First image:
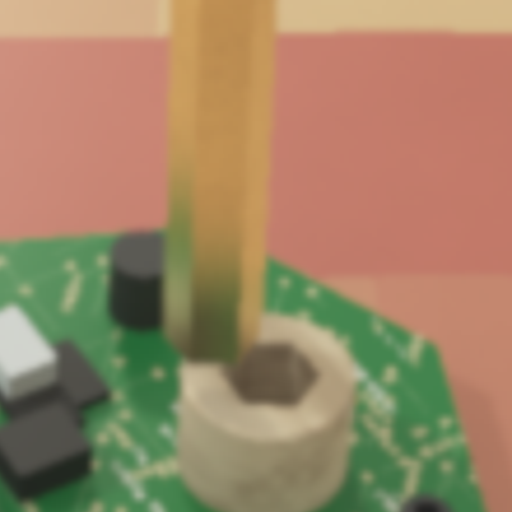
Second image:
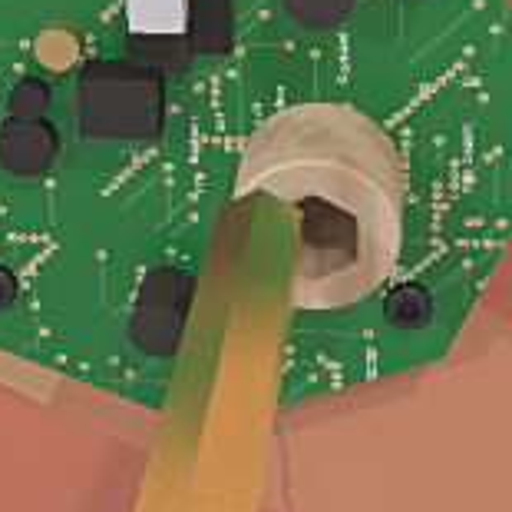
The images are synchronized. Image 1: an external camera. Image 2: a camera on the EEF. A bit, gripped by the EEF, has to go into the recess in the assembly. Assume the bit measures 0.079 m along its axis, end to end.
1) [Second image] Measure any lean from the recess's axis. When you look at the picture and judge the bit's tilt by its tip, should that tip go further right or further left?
The tip should go further left.

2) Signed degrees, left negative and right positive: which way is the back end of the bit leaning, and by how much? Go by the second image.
-2°

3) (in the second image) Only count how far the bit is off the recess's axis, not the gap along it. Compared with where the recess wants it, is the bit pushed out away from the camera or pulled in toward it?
Pulled in

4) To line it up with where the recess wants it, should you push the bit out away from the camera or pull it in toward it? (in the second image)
Push out

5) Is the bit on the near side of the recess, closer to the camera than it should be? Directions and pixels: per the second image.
Yes

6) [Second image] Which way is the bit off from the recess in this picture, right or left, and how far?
Left, 5.1 mm
